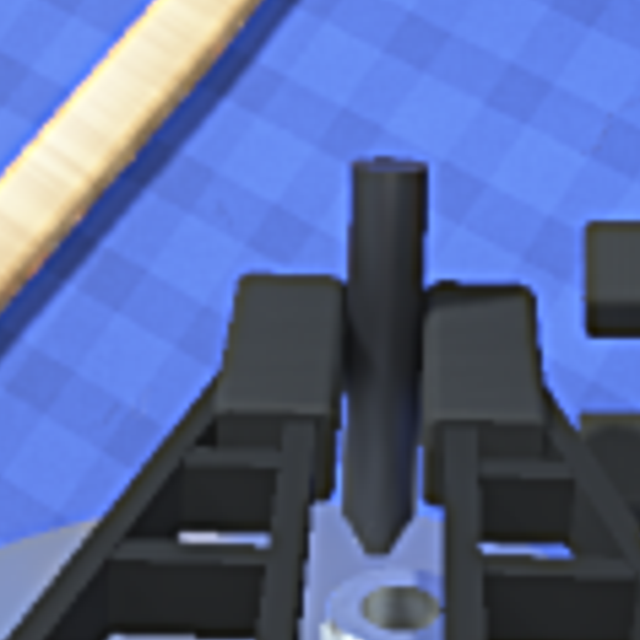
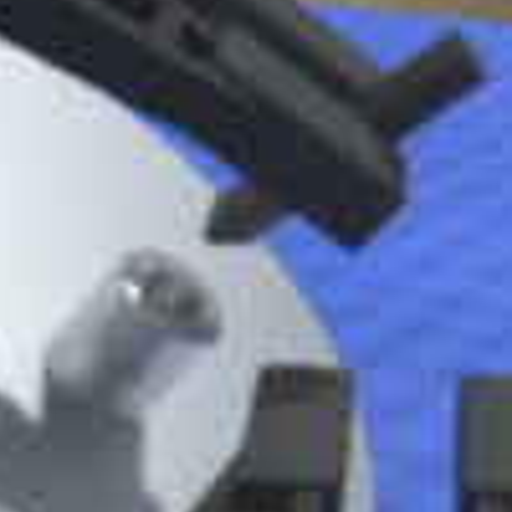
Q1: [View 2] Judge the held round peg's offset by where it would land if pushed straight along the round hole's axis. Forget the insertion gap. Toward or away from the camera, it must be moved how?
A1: Toward the camera
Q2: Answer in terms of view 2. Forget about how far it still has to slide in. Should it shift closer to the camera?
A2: Yes
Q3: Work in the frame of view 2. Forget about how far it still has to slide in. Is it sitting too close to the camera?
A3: No
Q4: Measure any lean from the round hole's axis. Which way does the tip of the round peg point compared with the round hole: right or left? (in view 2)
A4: Left
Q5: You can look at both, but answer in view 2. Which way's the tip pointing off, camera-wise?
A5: Toward the camera.
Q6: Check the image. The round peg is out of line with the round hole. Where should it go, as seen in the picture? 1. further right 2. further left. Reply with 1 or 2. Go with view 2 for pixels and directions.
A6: 1
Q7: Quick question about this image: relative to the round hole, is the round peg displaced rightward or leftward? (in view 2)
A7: It's displaced leftward.
